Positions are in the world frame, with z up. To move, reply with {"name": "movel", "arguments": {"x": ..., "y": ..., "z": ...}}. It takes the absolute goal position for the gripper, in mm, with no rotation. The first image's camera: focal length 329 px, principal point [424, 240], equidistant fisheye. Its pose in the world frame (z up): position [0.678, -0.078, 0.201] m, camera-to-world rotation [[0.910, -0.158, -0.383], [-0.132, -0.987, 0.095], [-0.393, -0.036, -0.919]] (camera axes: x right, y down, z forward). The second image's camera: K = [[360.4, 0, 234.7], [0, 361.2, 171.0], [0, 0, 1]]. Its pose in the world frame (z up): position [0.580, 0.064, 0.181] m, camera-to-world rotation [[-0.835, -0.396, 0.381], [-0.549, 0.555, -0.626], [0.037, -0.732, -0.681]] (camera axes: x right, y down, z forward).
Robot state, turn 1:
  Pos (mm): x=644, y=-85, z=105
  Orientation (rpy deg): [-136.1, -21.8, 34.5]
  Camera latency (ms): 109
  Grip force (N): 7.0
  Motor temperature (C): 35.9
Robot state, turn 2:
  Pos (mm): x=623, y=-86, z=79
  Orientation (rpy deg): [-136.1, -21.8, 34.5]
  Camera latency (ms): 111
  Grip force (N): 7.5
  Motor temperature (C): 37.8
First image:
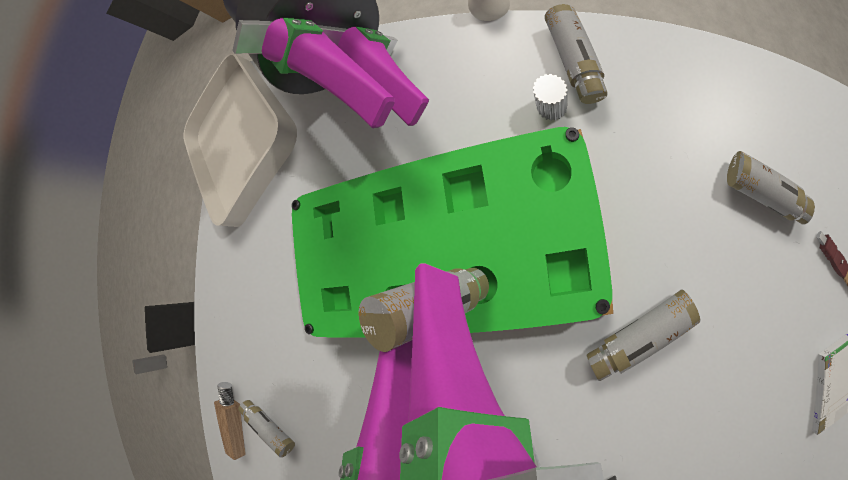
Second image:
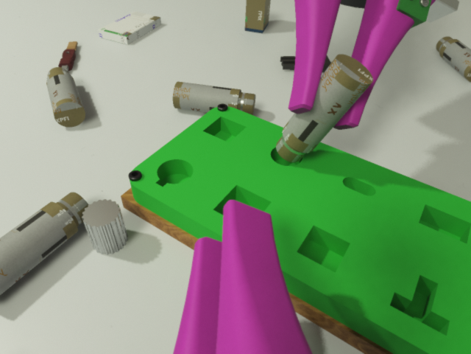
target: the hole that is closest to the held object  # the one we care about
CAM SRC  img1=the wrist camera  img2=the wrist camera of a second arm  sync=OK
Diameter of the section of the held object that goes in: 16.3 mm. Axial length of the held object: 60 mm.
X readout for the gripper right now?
623 mm
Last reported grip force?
7.5 N
